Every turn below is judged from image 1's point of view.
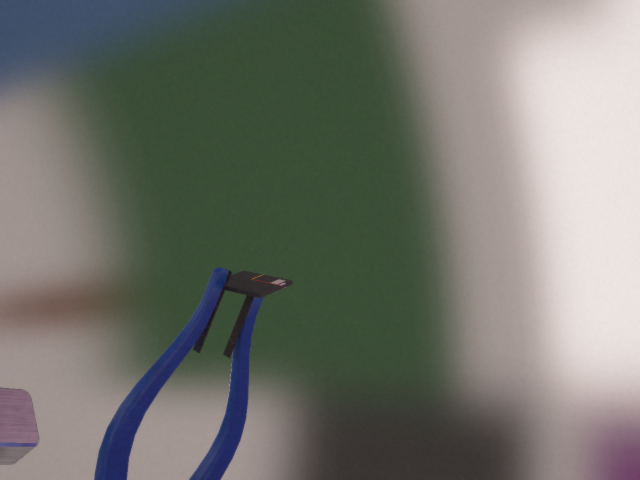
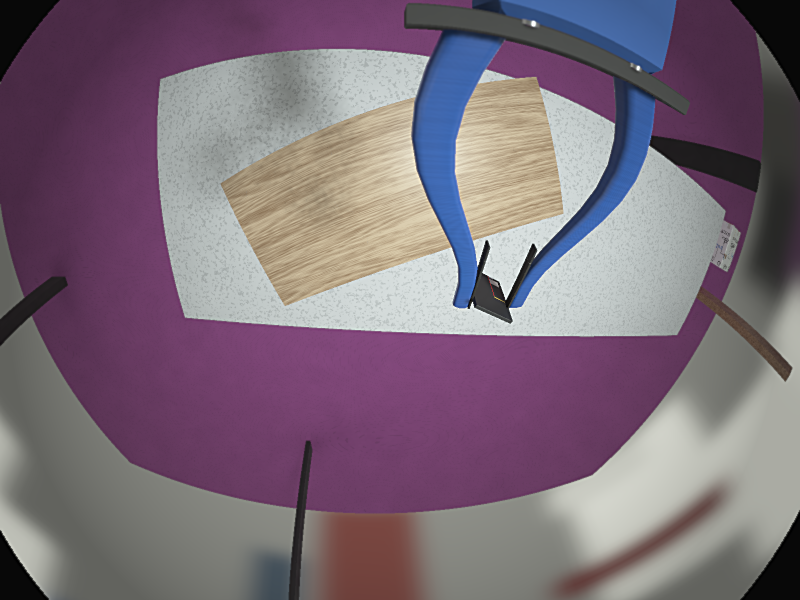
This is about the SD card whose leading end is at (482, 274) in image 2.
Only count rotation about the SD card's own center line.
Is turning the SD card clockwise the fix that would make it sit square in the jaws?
Yes
